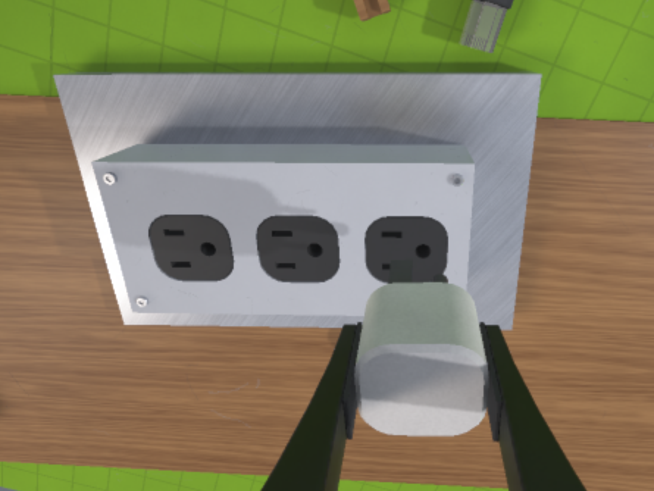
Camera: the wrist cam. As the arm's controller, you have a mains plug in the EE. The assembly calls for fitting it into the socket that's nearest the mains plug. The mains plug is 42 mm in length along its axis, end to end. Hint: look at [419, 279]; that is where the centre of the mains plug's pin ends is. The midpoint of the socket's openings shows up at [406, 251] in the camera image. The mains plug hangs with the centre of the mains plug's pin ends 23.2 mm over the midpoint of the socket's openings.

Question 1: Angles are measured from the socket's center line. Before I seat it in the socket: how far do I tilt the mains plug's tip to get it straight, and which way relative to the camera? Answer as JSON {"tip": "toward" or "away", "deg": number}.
{"tip": "away", "deg": 2}
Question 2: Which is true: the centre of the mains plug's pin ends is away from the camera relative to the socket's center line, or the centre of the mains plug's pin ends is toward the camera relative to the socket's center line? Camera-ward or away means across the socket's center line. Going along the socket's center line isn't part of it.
Toward
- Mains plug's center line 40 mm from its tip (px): [421, 390]
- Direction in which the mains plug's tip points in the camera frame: [0.04, -0.39, 0.92]
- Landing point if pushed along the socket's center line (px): [418, 243]
